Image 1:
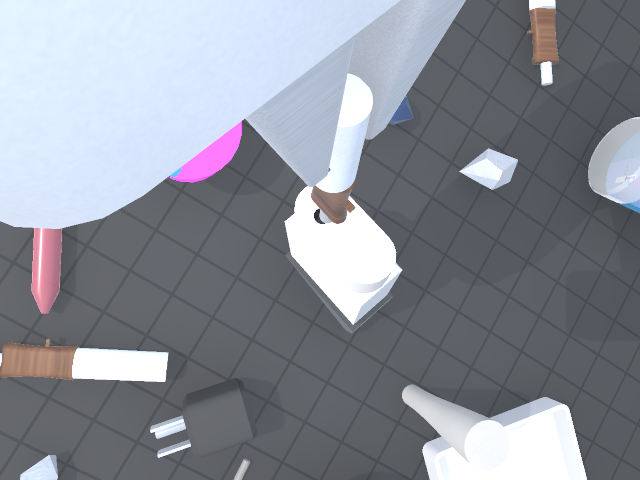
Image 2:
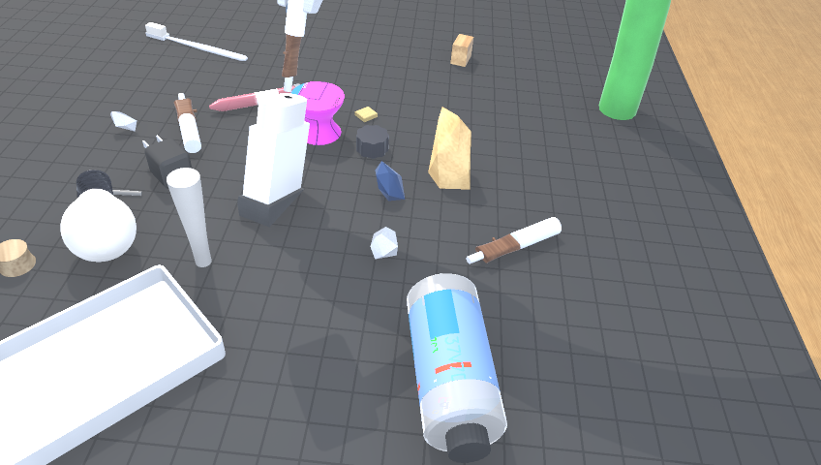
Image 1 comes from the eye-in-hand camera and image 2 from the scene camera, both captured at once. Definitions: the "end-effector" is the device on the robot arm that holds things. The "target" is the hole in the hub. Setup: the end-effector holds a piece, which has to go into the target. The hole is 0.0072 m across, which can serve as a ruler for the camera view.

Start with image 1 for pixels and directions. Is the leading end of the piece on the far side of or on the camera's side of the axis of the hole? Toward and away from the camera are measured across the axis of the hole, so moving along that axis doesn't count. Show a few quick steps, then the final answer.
Image 1: tip at (327,216), hole at (322,215)
Image 2: tip at (287,90), hole at (288,97)
Let g be the gap along the axis, d the offset away from image 1's camera, and s the offset to the right in image 1
s ≈ 2.0 mm
In image 1 it looks -0.1 mm out along the axis: 0.33 g + 0.94 d - 0.01 s = -0.1
In image 2 it looks 4.8 mm out along the axis: 0.97 g + 0.08 d - 0.24 s = 4.8
Solving: g = 5.6 mm, d = -2.1 mm
Final answer: camera's side

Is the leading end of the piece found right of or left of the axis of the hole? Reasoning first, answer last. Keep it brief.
Tip at (327,216), hole at (322,215)
Gap along the axis ≈ 5.7 mm
Pushed straight in, it lands at (327,220)
Its miss has a component of 4.8 px right
Scale that way ≈ 2.43 px/mm
Offset = 4.8 / 2.43 = 2.0 mm
Final answer: right

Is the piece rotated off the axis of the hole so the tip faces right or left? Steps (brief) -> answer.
Tip at (327,216)
50 mm back along its center line: (333,165)
If it were straight, that would be at (329,163)
The difference has a component of 4.8 px right
At about 3.2 px/mm, that's 4.8 / 3.2 = 1.5 mm
Its rear end leans asin(1.5 / 50) = 2° that way, so its tip points left
Final answer: left
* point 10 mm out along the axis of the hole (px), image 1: (322,207)
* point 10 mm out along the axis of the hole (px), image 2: (289,85)
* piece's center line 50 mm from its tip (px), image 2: (295,27)
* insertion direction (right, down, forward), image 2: [-0.20, 0.89, 0.42]
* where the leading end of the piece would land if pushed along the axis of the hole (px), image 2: (286,97)
